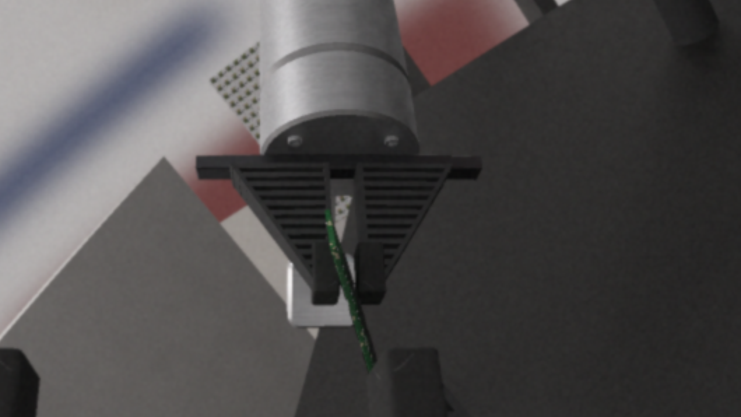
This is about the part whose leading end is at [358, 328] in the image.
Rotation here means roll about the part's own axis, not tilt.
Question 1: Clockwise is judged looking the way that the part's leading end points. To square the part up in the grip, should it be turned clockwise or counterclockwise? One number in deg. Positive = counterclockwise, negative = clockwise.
19

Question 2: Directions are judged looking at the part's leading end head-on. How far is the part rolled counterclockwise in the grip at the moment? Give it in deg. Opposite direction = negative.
19

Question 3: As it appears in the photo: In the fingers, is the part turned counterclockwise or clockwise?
counterclockwise
